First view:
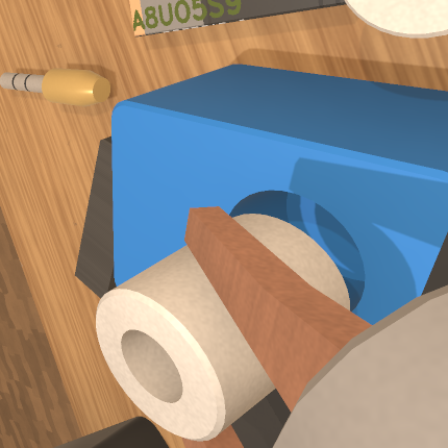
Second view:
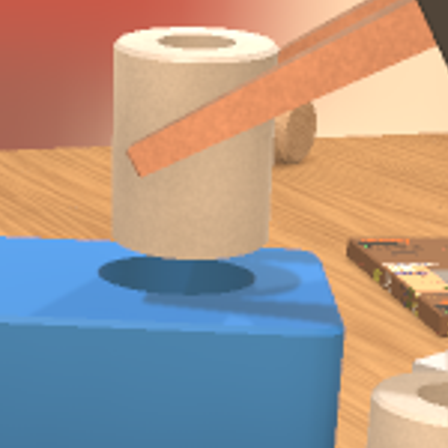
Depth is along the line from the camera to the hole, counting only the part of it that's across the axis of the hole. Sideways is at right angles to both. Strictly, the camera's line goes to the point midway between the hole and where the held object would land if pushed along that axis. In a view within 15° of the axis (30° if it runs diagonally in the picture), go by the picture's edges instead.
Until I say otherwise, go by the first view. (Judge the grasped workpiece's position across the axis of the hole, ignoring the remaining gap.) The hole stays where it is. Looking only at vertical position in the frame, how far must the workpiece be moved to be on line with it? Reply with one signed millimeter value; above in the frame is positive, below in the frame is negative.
+2.1 mm
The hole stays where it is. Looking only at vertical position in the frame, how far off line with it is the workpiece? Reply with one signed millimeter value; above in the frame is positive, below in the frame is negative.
-2.1 mm
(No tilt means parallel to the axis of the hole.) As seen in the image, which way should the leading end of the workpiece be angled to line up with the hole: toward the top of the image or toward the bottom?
bottom
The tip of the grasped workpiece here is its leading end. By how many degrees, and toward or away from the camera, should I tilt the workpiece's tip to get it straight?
4 degrees, away from the camera.
